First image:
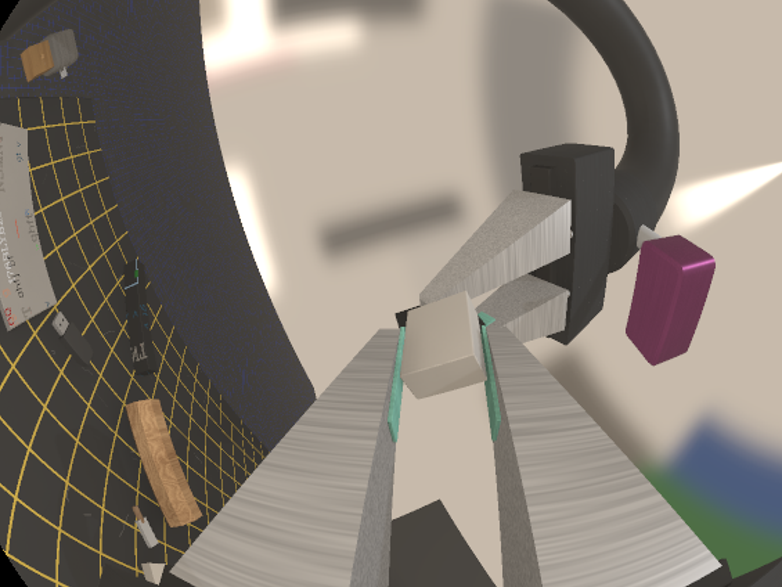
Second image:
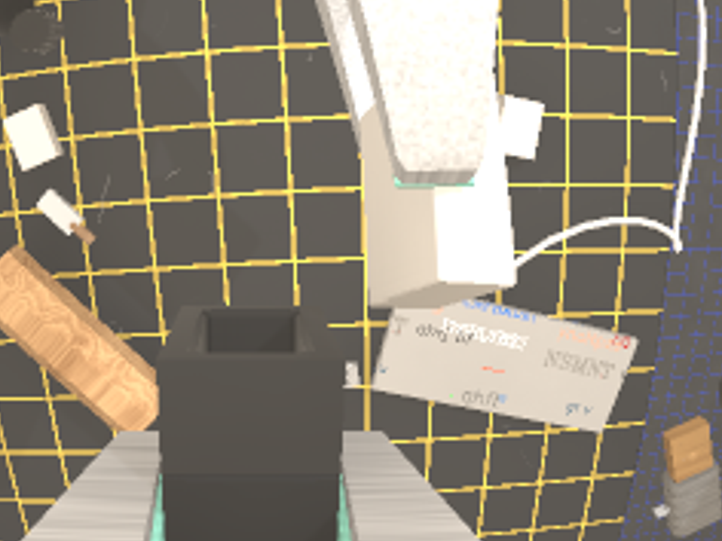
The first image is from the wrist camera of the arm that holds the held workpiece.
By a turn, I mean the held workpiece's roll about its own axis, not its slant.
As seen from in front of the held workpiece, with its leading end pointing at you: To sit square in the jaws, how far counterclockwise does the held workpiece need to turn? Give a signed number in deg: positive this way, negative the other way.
+22
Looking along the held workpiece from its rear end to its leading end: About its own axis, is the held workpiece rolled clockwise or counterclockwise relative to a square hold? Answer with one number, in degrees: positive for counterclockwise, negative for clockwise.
+22
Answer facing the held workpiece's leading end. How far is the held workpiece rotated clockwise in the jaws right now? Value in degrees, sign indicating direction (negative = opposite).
+22
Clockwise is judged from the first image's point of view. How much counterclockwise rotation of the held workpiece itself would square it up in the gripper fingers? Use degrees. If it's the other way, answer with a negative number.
-22
